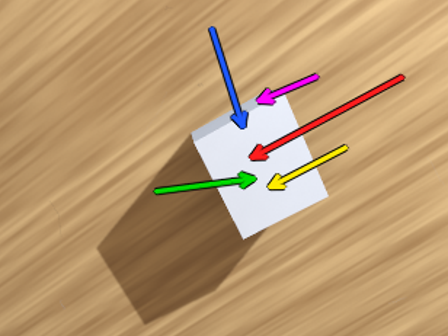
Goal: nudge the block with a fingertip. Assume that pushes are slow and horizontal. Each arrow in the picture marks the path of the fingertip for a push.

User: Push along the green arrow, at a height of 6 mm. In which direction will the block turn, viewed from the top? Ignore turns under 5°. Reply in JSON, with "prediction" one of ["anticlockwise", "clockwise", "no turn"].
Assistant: {"prediction": "anticlockwise"}
